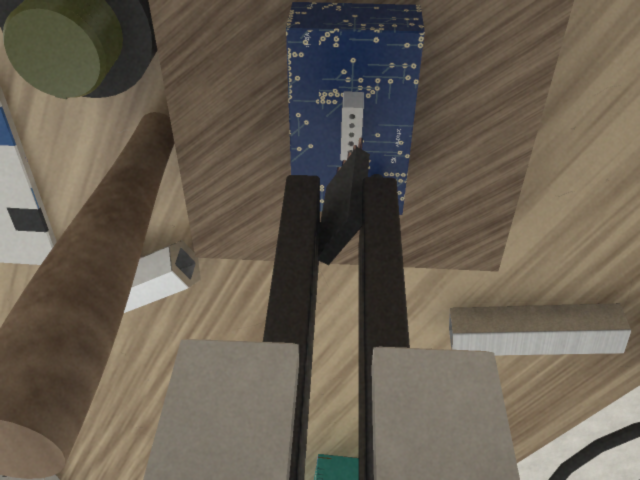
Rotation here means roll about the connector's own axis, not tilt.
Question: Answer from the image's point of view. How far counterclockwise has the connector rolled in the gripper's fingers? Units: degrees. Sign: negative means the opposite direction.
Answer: -29.4

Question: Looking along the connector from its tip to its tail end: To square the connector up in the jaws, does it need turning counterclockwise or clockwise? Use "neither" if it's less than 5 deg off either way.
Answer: clockwise

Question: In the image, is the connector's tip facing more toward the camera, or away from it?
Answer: away
